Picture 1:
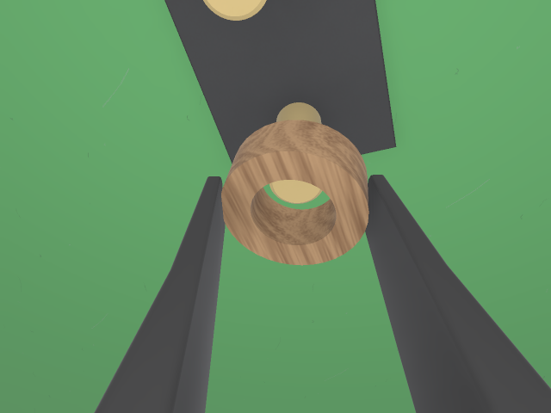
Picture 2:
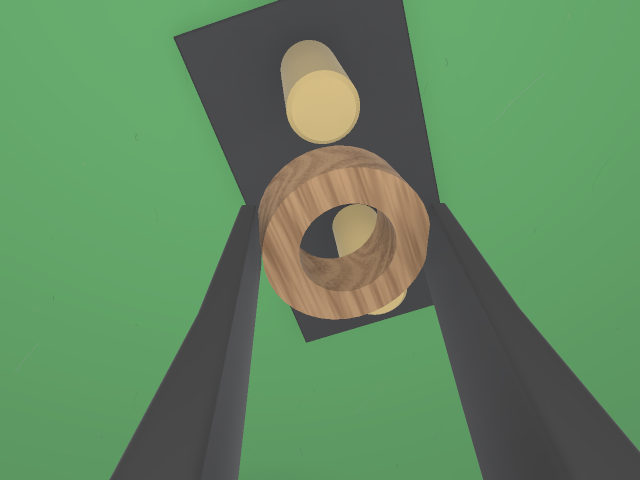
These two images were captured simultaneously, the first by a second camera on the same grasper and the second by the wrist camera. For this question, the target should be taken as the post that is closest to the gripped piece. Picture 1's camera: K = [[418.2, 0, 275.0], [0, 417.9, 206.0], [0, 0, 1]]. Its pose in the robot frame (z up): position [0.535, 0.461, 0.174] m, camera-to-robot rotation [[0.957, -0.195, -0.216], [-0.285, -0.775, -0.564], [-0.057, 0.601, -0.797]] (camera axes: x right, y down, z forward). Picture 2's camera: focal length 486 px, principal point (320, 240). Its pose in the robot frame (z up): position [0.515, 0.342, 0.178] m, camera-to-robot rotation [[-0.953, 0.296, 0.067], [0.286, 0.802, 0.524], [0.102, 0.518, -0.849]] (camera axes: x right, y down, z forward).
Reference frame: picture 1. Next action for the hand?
Swing the gripped piece's rear end 5.0 degrees right and 3.0 degrees toward the camera, pivoting on its leading end. Shift the gripped piece 0.6 mm left and 18.8 mm away from the camera. Then guide it straight on.
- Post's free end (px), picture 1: (296, 183)
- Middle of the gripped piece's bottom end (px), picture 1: (298, 179)
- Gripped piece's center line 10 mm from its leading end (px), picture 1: (294, 202)
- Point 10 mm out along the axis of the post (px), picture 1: (296, 200)
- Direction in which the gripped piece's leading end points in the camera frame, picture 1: [0.14, -0.64, 0.76]
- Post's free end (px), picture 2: (323, 109)
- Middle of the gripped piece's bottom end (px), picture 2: (334, 219)
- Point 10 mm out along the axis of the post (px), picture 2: (328, 121)
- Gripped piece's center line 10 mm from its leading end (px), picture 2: (343, 239)
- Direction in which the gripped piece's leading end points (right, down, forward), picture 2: [-0.19, -0.46, 0.87]
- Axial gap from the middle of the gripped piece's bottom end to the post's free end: 26.2 mm
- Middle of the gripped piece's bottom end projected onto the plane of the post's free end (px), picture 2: (322, 175)
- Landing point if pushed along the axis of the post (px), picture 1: (299, 135)
